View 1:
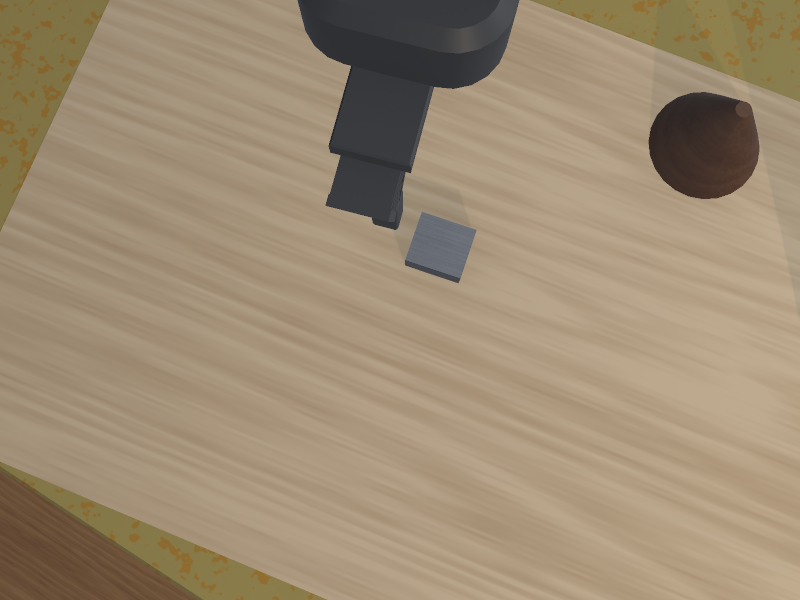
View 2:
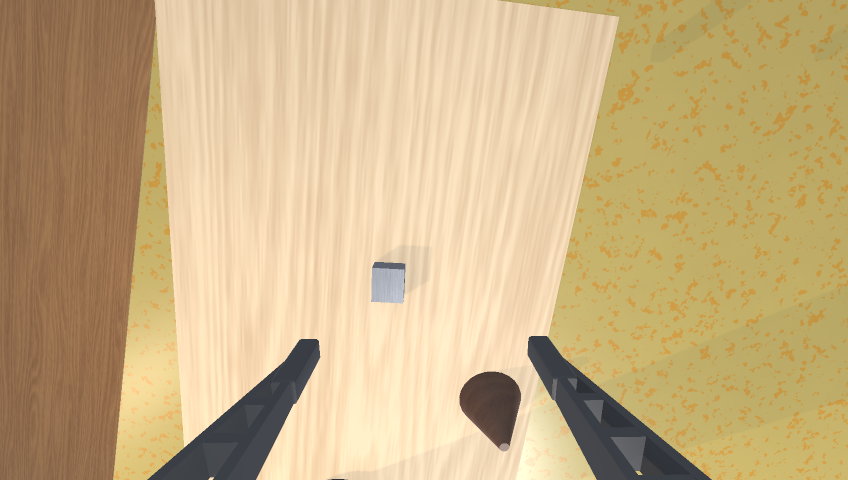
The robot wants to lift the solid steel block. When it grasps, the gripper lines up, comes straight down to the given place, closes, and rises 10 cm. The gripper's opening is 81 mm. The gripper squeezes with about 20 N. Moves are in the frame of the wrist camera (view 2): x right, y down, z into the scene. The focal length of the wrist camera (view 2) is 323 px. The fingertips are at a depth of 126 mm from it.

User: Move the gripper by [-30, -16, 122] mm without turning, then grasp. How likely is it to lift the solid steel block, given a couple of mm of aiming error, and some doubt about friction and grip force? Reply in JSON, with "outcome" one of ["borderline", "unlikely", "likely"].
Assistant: {"outcome": "likely"}

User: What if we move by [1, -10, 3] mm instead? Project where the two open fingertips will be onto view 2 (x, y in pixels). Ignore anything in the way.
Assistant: [325, 320] and [527, 317]

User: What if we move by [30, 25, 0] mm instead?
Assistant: [396, 413] and [603, 410]

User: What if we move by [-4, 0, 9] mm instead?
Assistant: [317, 341] and [511, 339]

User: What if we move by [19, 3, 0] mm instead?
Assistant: [369, 355] and [577, 352]

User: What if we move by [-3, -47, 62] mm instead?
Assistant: [348, 231] and [487, 229]

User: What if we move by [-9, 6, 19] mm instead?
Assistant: [314, 348] and [494, 345]

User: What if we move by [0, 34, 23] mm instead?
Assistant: [336, 405] and [511, 402]
